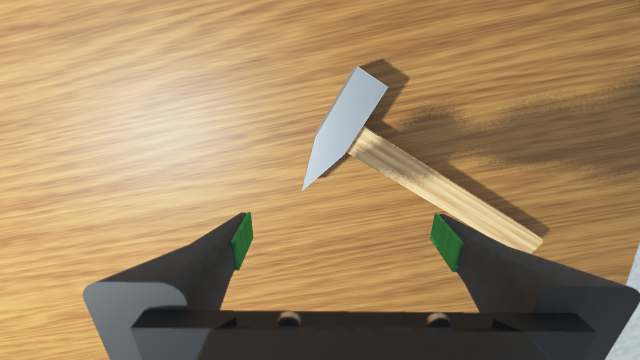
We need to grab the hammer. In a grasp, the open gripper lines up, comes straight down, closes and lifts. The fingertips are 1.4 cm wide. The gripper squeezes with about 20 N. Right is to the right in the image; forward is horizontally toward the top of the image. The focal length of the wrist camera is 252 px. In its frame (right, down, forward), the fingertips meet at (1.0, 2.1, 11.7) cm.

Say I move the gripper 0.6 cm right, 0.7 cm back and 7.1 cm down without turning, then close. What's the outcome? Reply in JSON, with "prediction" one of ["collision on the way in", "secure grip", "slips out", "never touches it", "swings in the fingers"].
{"prediction": "collision on the way in"}

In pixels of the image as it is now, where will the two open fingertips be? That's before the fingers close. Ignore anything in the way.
(285, 182) and (398, 183)

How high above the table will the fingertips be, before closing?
1.3 cm
